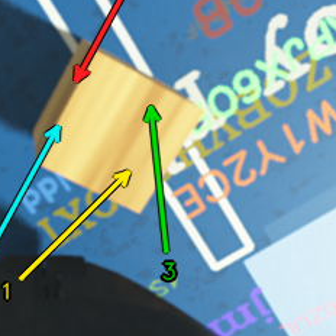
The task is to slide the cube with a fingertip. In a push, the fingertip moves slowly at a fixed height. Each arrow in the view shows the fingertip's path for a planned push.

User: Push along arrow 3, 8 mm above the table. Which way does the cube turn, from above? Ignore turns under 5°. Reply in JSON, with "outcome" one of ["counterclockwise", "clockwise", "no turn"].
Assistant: {"outcome": "counterclockwise"}
